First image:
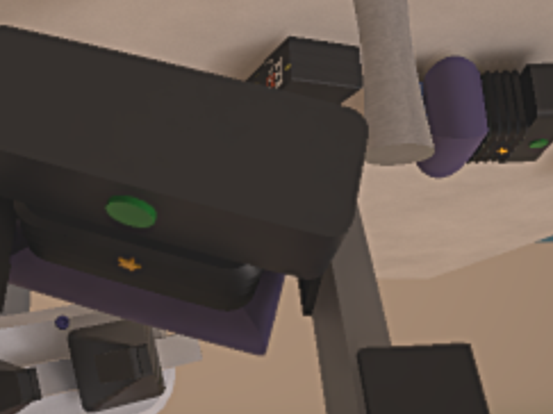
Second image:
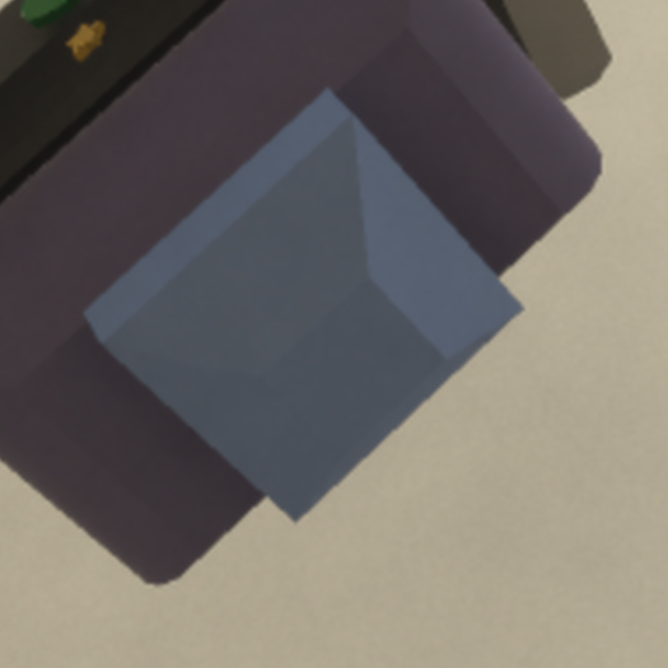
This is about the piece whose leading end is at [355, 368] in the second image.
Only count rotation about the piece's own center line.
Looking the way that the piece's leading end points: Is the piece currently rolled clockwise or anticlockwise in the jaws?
Clockwise
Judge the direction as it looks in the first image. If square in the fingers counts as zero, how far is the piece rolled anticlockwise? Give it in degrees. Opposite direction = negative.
-16.1
